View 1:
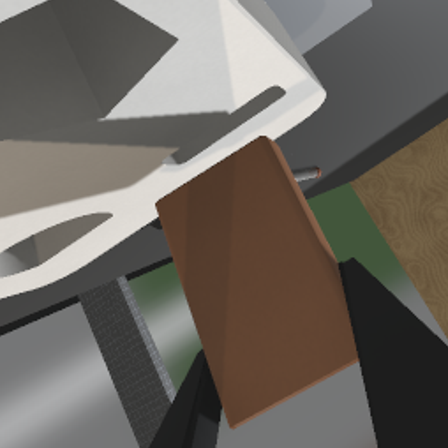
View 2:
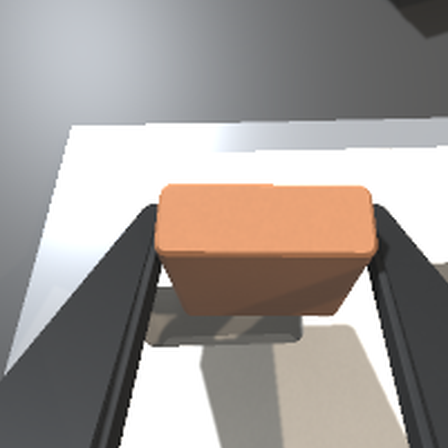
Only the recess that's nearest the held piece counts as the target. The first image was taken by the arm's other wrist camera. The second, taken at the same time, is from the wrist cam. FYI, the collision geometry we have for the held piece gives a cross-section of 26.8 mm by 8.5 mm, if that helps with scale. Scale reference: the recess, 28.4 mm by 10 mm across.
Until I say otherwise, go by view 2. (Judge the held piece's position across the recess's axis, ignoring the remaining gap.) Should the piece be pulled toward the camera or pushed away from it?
pulled

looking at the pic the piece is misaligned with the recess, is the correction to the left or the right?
to the left

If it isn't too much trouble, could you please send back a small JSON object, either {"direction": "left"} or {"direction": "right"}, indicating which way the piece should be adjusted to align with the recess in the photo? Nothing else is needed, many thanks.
{"direction": "left"}

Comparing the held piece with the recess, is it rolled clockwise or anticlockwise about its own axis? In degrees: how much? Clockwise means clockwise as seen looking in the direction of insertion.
clockwise, 1.6 degrees

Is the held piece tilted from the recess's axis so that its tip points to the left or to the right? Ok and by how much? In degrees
left, 0.1 degrees

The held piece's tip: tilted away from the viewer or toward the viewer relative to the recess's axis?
away

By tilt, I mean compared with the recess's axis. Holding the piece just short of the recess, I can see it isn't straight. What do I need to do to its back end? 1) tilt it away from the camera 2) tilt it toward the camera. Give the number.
1
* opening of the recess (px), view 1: [224, 127]
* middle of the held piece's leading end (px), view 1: [216, 173]
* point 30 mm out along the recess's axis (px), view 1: [301, 262]
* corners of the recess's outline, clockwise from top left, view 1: [157, 163], [275, 83], [288, 92], [181, 165]
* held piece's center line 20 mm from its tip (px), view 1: [255, 265]
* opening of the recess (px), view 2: [224, 313]
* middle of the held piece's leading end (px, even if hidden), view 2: [261, 288]
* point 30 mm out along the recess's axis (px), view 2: [216, 229]
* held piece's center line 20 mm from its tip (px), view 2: [263, 260]
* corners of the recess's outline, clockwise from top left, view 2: [149, 286], [300, 282], [305, 342], [141, 347]
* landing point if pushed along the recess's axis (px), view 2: [261, 304]
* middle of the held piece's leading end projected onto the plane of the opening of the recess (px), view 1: [201, 145]

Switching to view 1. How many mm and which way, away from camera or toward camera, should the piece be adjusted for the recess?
3.3 mm toward the camera.

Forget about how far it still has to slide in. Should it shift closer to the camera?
Yes
